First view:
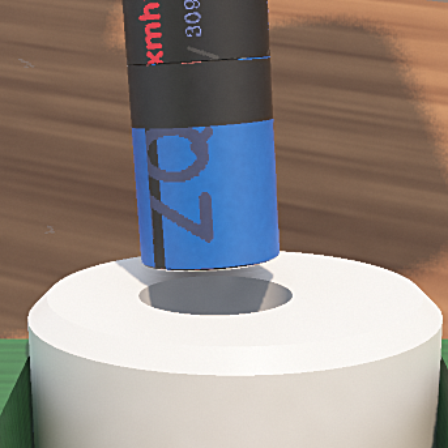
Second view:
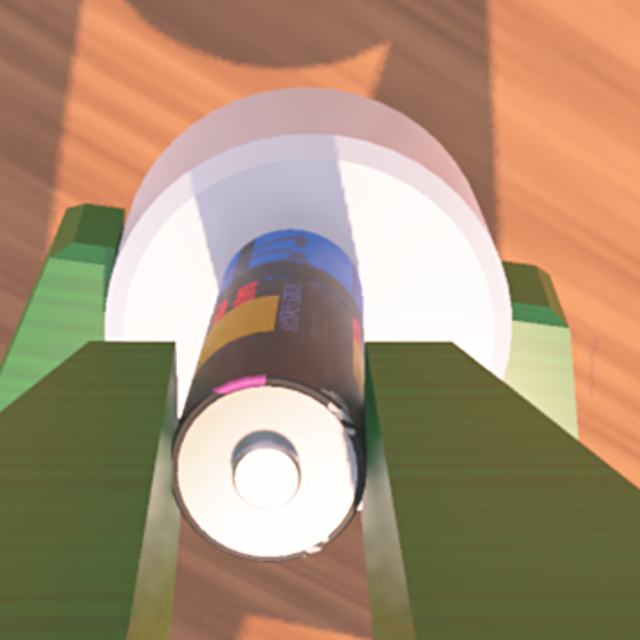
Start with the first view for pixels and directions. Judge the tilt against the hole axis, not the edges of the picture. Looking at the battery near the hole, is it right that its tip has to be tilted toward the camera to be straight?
No

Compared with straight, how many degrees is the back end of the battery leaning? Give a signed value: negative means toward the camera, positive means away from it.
+4°

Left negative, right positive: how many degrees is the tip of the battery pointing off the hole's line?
3°

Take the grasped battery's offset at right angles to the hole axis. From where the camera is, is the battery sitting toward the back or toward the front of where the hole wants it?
back

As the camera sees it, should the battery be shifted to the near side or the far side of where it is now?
the near side
